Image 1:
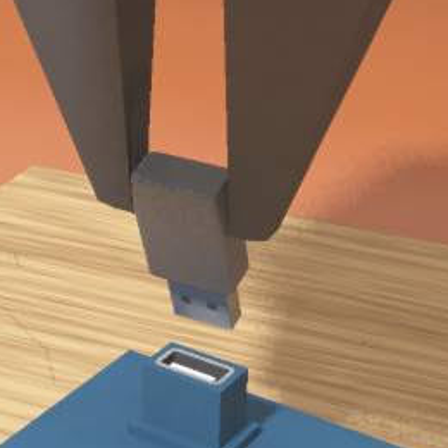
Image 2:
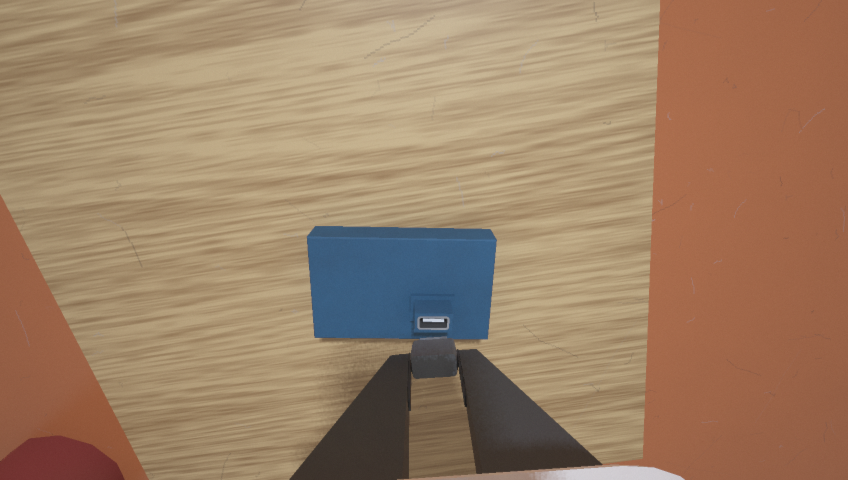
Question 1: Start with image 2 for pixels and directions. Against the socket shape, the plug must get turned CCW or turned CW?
CW

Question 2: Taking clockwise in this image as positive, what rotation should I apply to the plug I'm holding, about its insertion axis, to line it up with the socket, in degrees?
+5.5°

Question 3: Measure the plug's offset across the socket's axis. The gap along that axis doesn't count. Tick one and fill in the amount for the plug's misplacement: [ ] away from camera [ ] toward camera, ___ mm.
Away from camera, 4 mm

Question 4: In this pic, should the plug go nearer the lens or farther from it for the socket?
Nearer

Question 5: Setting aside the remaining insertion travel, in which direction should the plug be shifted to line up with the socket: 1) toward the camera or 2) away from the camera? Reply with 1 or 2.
1

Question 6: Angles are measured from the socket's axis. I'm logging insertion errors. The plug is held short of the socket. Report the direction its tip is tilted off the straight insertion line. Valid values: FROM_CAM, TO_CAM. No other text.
FROM_CAM
